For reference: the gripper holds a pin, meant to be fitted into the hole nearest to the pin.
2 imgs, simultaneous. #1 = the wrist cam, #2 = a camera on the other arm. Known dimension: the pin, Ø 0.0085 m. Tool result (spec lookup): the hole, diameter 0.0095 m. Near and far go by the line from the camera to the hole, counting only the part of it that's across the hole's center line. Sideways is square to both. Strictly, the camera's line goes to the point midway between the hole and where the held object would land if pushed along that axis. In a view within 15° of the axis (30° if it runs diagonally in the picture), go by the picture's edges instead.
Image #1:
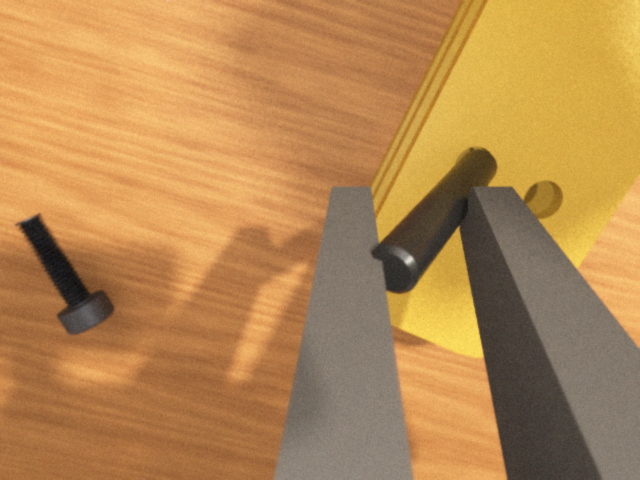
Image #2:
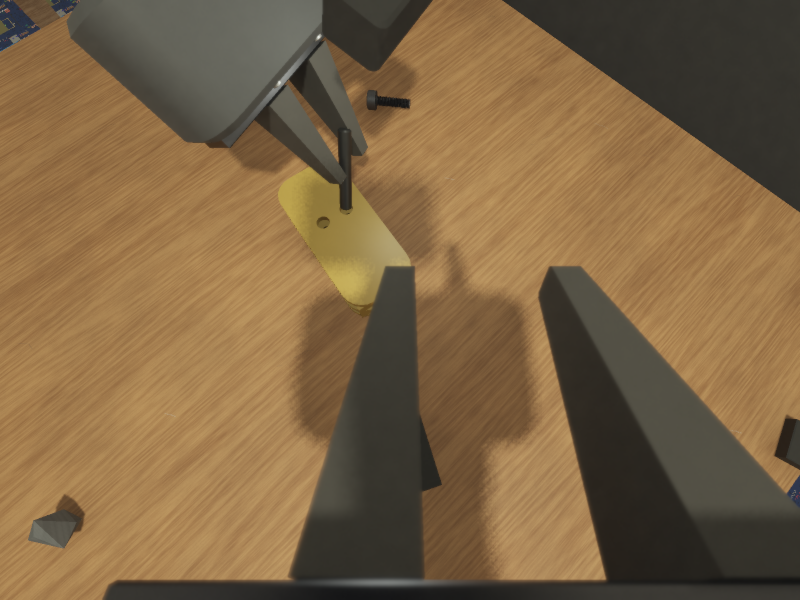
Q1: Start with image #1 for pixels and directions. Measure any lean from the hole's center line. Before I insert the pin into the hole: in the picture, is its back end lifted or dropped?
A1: Dropped

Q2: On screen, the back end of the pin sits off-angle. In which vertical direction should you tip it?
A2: Up

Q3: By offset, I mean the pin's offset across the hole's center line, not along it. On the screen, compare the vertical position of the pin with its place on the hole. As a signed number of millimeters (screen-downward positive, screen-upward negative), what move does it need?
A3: +1 mm

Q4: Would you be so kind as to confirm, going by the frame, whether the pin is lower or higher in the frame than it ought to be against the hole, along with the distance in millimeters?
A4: Higher, 1 mm

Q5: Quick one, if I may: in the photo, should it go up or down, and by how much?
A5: Down, 1 mm

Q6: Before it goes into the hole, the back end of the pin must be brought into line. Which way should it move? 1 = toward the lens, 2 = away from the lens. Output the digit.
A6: 2

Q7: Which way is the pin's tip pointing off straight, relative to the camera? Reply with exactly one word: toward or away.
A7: away

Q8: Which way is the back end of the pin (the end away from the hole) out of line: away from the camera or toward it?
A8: Toward it
